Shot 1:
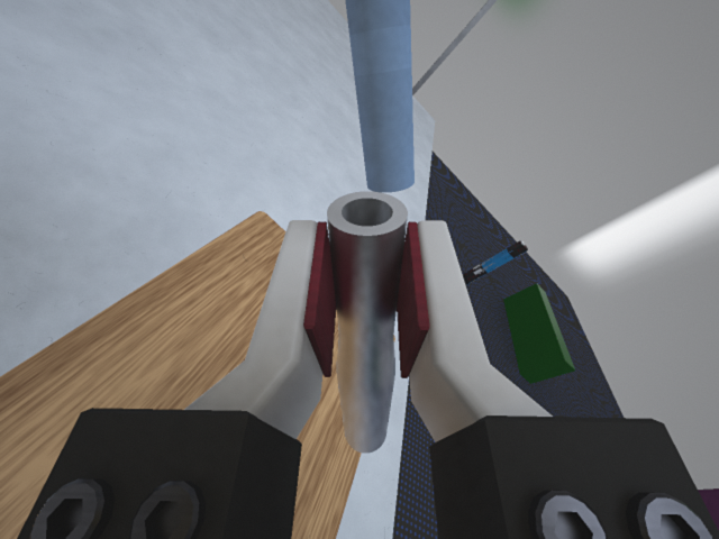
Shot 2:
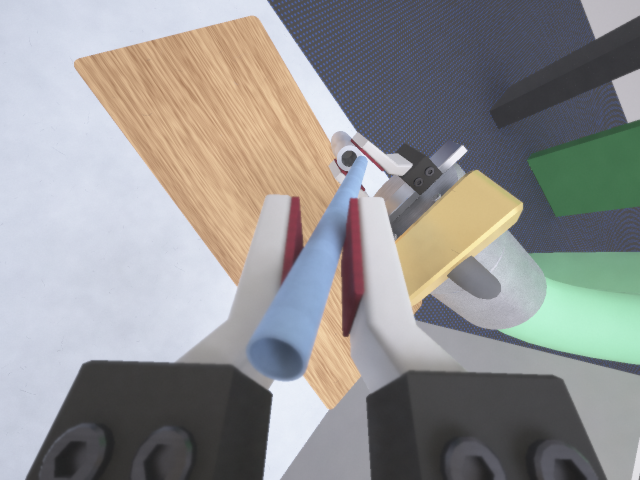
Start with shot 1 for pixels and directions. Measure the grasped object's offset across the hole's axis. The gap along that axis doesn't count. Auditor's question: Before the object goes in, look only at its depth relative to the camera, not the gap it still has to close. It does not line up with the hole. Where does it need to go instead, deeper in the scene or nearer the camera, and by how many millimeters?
Deeper in the scene, 4.6 mm
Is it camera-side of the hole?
Yes.
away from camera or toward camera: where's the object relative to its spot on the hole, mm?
toward camera, 4.6 mm
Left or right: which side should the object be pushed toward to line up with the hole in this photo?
left
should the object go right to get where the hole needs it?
no
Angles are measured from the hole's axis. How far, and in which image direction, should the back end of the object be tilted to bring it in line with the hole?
7° to the right
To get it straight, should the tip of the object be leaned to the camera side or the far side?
Lean it 8° to the far side.
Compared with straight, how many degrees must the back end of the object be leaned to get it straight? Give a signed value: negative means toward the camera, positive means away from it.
-8°
